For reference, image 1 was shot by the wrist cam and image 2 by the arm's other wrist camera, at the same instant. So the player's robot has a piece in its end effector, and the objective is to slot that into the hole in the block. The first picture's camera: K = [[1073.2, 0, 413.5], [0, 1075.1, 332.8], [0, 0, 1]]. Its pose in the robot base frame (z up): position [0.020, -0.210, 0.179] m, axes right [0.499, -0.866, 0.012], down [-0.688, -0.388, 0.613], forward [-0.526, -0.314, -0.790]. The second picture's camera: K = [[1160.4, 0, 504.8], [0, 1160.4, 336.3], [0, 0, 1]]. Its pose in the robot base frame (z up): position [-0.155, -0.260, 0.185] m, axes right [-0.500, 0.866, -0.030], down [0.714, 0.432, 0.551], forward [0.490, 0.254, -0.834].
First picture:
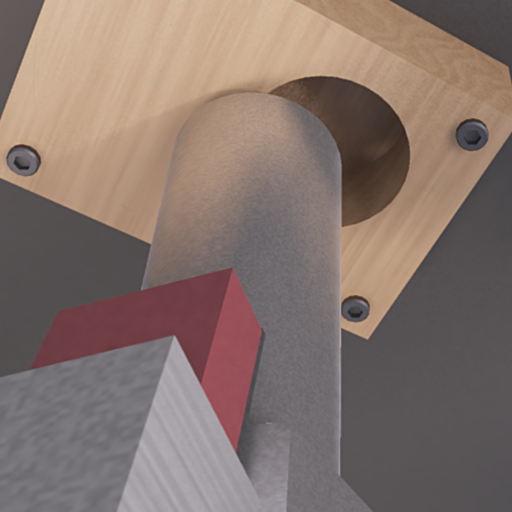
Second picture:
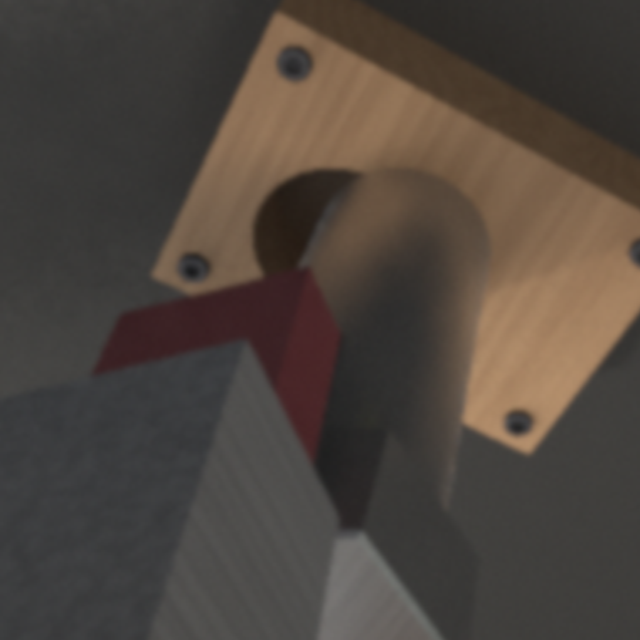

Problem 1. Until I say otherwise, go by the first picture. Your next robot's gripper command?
Swing the piece's rear end 3° left and 3° toward the camera, pivoting on its tip. Shift the piece 10.6 mm right and 3.3 mm toward the camera. Then slide it straight in.
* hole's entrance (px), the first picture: [325, 155]
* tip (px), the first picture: [257, 168]
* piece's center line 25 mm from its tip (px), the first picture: [246, 261]
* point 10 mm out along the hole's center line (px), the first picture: [321, 186]
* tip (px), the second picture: [405, 248]
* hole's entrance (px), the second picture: [338, 247]
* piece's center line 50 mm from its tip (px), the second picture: [347, 425]
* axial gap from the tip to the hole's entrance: 2.2 mm
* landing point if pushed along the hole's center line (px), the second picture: [406, 242]
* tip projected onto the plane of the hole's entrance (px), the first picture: [258, 161]
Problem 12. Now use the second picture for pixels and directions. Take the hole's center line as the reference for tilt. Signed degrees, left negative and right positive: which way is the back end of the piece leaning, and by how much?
-3°
